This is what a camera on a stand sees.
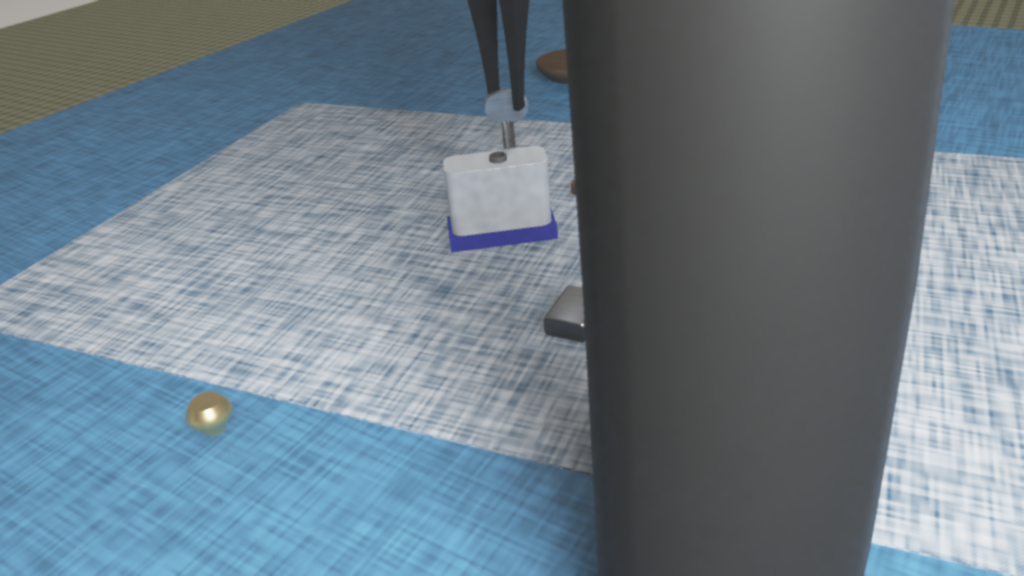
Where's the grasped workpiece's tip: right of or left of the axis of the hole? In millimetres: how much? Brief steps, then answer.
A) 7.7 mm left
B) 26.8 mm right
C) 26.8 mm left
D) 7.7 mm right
Tip at x=509, y=146, hole at x=497, y=154
Gap along the axis ≈ 5.2 mm
Pushed straight in, it lands at x=510, y=154
Its miss has a component of 12.5 px right
Scale that way ≈ 1.62 px/mm
Offset = 12.5 / 1.62 = 7.7 mm
=> D
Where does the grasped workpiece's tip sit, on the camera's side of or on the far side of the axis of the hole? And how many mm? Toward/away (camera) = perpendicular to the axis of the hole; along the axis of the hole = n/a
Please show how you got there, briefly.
Tip at x=509, y=146, hole at x=497, y=154
Gap along the axis ≈ 5.2 mm
Pushed straight in, it lands at x=510, y=154
Its miss has a component of 1.1 px towards the camera
Scale that way ≈ 0.65 px/mm
Offset = 1.1 / 0.65 = 1.7 mm
=> 1.7 mm to the camera's side
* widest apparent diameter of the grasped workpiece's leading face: 13 px
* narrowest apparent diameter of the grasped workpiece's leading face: 5 px
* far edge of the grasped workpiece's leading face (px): x=509, y=144
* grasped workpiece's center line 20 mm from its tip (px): x=507, y=115
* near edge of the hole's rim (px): x=497, y=157
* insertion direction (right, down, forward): [0.08, 0.84, 0.54]
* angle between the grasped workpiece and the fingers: 0°
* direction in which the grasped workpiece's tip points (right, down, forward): [0.07, 0.84, 0.54]
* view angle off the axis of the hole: 67°
